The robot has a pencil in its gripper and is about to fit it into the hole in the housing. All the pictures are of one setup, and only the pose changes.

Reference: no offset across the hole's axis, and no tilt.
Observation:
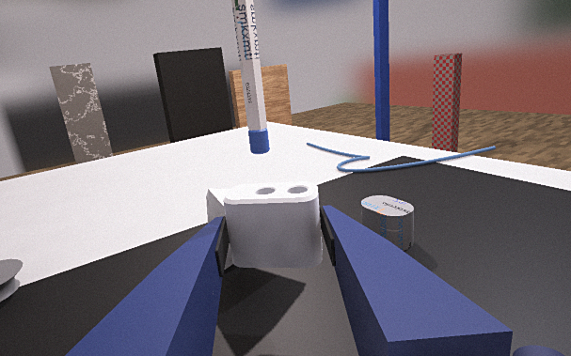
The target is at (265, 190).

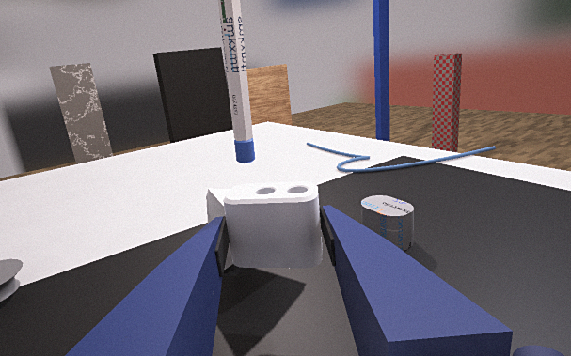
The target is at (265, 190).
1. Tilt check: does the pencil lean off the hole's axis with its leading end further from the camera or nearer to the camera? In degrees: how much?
Further, 6°
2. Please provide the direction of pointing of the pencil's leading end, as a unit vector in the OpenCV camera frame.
[0.08, 0.93, 0.36]
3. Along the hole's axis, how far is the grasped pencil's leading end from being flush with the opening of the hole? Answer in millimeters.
17 mm

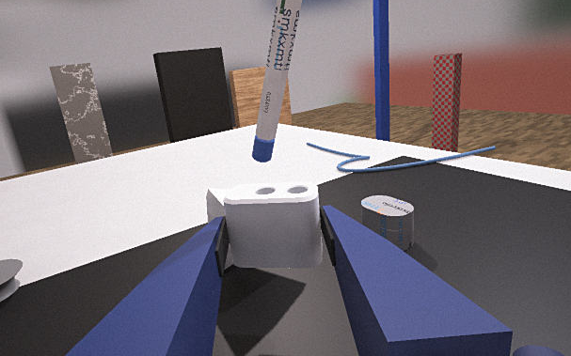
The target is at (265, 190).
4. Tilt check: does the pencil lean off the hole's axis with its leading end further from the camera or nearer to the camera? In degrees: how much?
Further, 14°
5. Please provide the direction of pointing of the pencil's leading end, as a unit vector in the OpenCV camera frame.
[-0.16, 0.87, 0.47]
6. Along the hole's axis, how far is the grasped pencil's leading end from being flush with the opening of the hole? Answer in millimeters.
20 mm
